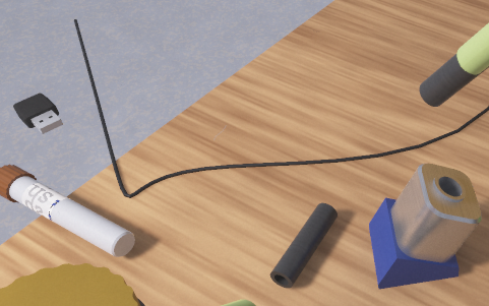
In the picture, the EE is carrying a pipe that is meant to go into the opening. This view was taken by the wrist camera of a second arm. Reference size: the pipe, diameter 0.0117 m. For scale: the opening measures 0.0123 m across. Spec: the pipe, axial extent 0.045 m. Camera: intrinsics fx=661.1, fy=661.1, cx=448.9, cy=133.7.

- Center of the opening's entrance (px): (450, 186)
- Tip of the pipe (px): (431, 93)
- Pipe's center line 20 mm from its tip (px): (460, 69)
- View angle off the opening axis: 55°
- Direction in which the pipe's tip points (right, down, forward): [-0.58, 0.41, 0.70]
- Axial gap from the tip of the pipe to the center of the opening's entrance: 43.7 mm
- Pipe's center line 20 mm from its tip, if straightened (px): (455, 55)
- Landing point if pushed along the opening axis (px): (385, 168)
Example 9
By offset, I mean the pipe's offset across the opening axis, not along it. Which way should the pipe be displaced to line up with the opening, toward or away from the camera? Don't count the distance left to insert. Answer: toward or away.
away
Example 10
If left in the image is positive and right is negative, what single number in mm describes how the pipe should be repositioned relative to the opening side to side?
-28.7 mm
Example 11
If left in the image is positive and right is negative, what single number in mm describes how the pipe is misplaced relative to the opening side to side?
+28.7 mm
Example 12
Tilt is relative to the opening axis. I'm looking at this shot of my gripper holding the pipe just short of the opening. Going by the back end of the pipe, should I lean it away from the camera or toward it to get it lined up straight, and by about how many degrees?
Away from the camera, 15°
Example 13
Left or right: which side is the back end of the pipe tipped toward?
Right
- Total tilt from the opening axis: 21°
